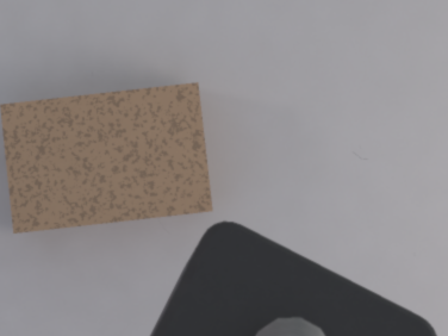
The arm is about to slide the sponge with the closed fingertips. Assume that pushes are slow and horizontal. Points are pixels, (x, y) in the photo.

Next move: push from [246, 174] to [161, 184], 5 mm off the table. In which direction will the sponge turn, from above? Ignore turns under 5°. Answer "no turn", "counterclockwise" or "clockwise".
clockwise
